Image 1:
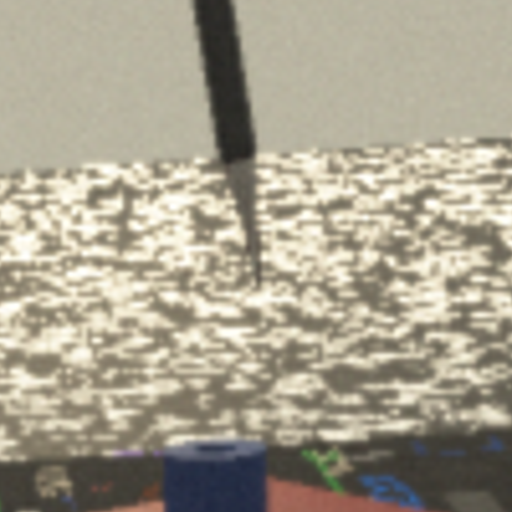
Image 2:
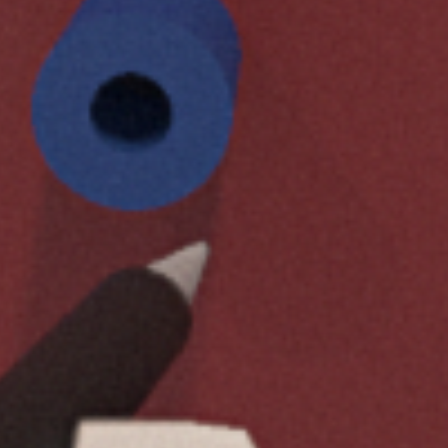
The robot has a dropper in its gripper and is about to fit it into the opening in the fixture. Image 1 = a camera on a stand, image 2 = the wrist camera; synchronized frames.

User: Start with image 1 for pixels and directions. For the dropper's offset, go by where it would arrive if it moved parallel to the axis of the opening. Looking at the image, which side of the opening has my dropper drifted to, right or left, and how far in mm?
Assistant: Right, 9 mm
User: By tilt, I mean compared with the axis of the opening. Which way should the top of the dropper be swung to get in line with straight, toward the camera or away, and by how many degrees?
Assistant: Toward the camera, 5°
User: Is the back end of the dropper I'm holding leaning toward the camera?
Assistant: No.
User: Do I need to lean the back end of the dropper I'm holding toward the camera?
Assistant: Yes.
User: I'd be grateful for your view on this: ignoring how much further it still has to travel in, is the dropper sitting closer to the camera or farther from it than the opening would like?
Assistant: closer
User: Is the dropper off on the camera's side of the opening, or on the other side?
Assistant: the camera's side
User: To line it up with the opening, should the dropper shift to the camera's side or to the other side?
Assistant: the other side
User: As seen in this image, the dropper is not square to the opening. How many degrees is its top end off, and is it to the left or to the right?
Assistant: 8 degrees, to the left
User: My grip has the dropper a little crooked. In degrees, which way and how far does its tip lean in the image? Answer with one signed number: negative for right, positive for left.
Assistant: -8°
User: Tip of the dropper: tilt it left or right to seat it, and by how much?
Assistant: Left by 8°
